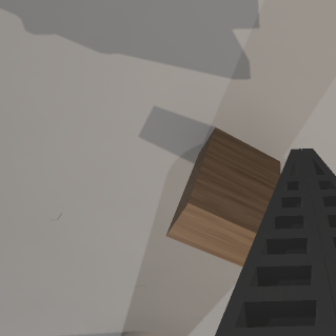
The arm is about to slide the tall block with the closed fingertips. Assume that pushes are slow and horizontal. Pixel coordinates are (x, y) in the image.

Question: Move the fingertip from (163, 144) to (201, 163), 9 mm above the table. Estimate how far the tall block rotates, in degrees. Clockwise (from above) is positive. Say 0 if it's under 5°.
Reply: -18
